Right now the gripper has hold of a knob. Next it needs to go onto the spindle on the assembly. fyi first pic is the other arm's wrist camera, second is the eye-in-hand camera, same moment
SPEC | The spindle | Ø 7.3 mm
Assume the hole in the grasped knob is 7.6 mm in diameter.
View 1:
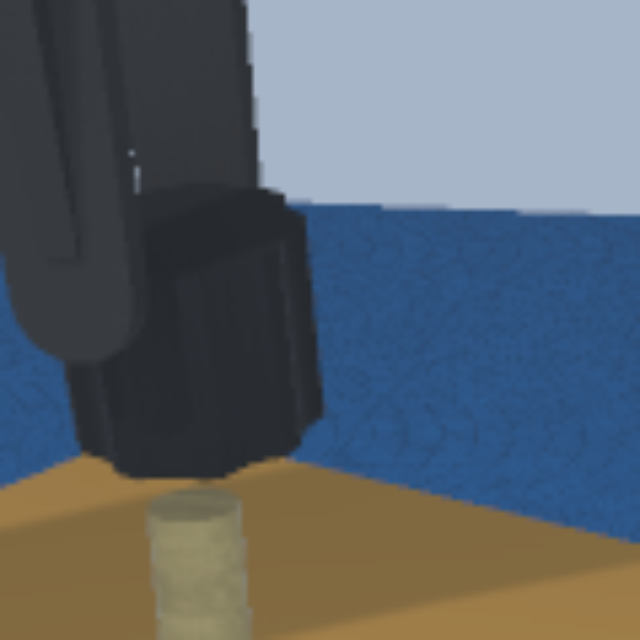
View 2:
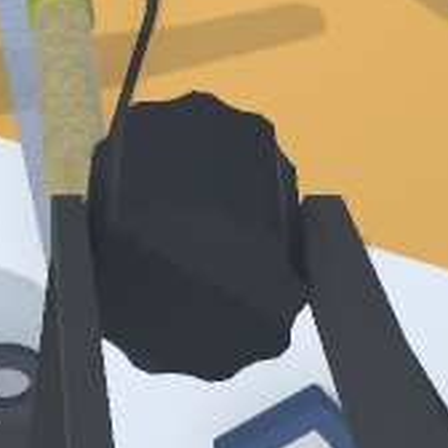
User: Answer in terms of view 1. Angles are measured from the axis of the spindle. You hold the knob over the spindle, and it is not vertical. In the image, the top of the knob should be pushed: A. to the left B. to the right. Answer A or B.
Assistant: B
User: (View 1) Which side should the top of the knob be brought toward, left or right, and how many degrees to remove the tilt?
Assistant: Right, 3°
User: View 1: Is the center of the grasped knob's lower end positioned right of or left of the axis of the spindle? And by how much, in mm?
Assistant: Right, 1 mm
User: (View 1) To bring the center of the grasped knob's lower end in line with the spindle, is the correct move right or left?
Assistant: Left
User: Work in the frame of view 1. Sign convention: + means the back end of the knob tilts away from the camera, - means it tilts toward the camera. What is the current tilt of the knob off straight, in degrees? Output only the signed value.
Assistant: -8
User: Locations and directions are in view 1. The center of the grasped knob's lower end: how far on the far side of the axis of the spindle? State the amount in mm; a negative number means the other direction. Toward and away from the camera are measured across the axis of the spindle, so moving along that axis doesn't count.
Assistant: 12
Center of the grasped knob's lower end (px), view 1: [201, 422]
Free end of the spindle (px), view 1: [193, 504]
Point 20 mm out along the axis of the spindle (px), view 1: [172, 254]
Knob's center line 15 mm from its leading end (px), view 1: [178, 257]
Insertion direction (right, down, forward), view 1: [0.03, 0.93, 0.36]
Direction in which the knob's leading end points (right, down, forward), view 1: [0.05, 0.87, 0.49]
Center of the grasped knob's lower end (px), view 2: [192, 174]
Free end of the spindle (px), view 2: [79, 190]
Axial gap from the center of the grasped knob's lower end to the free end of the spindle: 3 mm
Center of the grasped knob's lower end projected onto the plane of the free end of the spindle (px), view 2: [188, 159]
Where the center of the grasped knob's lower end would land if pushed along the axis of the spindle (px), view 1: [203, 451]
